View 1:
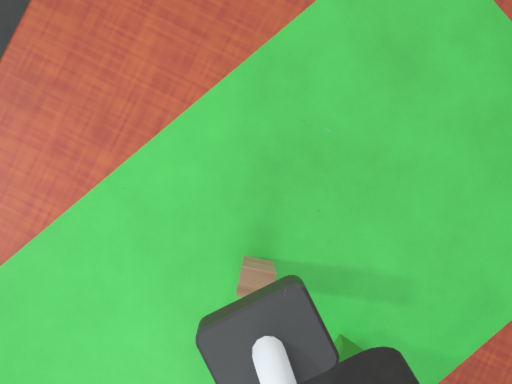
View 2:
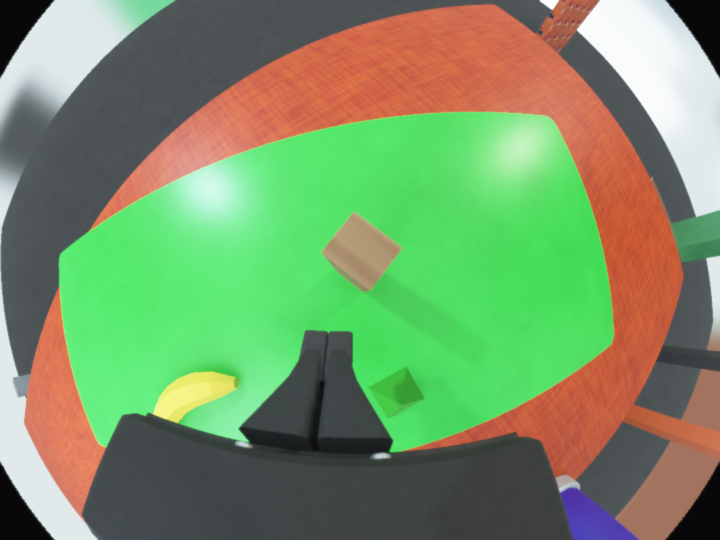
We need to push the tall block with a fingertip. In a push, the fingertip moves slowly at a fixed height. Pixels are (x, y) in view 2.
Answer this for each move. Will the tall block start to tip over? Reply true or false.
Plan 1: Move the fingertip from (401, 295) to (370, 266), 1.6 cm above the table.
false
